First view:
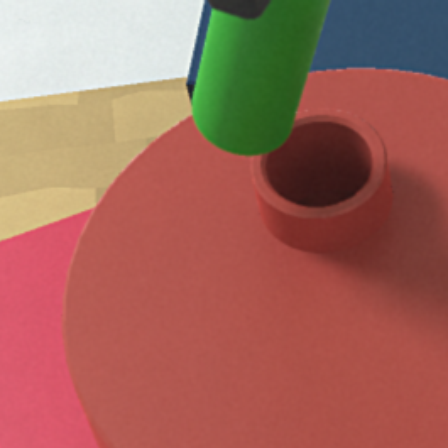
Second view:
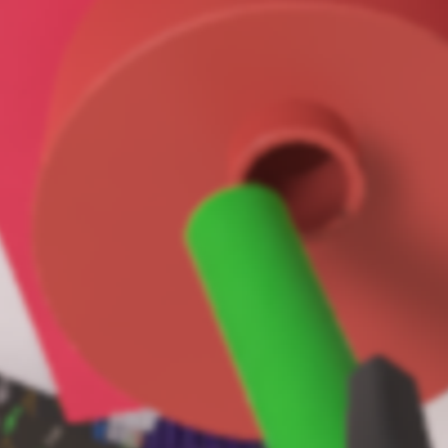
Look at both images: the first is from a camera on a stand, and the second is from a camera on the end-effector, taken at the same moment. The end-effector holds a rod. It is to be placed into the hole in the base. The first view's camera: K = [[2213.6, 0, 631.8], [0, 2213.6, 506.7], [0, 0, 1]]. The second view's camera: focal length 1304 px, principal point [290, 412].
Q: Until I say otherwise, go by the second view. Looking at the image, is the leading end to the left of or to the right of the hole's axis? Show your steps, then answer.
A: Leading end at [233, 221], hole at [297, 191]
Gap along the axis ≈ 11.4 mm
Pushed straight in, it lands at [232, 180]
Its miss has a component of 63.7 px left
Scale that way ≈ 6.5 px/mm
Offset = 63.7 / 6.5 = 9.8 mm
=> Left
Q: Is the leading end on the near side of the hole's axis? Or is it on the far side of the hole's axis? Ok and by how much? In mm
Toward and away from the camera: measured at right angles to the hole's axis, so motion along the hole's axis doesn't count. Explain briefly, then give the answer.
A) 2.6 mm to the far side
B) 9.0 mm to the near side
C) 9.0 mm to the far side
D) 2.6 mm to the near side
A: The second view: leading end at [233, 221], hole at [297, 191]
The first view: leading end at [241, 116], hole at [318, 161]
Let g be the gap along the axis, d the offset away from the second view's camera, and s the offset to the right in the second view
s ≈ -9.8 mm
In the second view it looks 3.4 mm out along the axis: 0.53 g + 0.85 d + 0.04 s = 3.4
In the first view it looks 8.3 mm out along the axis: 0.61 g - 0.79 d + 0.07 s = 8.3
Solving: g = 11.3 mm, d = -2.6 mm
=> D
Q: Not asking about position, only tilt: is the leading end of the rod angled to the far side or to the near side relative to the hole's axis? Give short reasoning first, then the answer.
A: Leading end at [233, 221]
30 mm back along its center line: [297, 366]
If it were straight, that would be at [237, 348]
The difference has a component of 27.7 px to the far side
At about 5.96 px/mm, that's 27.7 / 5.96 = 4.6 mm
Its back end leans asin(4.6 / 30) = 9° that way, so its leading end points to the near side
=> Near side
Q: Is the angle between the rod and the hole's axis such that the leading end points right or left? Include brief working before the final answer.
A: Leading end at [233, 221]
30 mm back along its center line: [297, 366]
If it were straight, that would be at [237, 348]
The difference has a component of 58.4 px right
At about 7.64 px/mm, that's 58.4 / 7.64 = 7.6 mm
Its back end leans asin(7.6 / 30) = 15° that way, so its leading end points left
=> Left
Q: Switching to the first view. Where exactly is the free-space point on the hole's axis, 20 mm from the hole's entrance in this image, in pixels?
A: [302, 77]
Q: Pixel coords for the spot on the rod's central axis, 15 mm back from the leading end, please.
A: [256, 60]
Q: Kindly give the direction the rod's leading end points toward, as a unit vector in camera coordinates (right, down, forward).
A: [-0.30, 0.39, 0.87]
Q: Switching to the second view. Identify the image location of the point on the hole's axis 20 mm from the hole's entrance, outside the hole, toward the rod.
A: [304, 265]
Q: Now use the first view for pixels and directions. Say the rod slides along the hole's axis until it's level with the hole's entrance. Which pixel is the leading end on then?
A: [252, 163]
